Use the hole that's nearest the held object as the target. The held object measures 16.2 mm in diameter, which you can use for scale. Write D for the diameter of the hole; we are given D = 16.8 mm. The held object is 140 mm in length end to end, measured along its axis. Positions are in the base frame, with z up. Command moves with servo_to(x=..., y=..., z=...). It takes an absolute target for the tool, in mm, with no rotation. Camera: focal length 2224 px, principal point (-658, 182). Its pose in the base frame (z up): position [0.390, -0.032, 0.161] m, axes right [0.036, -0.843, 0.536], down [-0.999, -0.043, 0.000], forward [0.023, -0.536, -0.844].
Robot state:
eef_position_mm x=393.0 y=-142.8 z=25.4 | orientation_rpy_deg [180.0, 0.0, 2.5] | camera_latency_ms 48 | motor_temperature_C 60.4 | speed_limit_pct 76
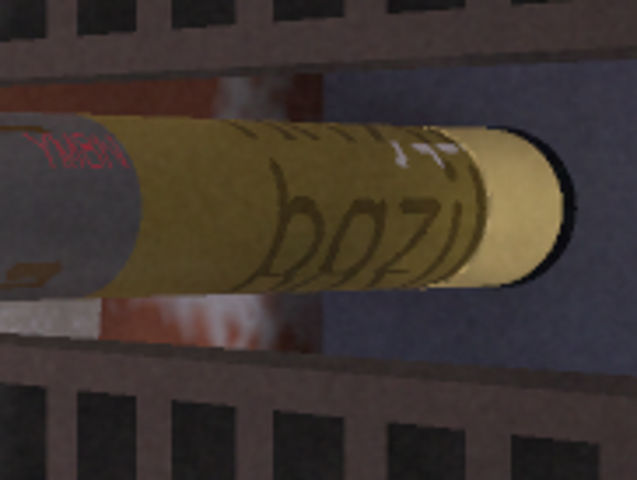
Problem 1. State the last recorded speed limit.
76%
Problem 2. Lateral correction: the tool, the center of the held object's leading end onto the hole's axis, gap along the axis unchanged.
servo_to(x=393.0, y=-142.8, z=25.4)
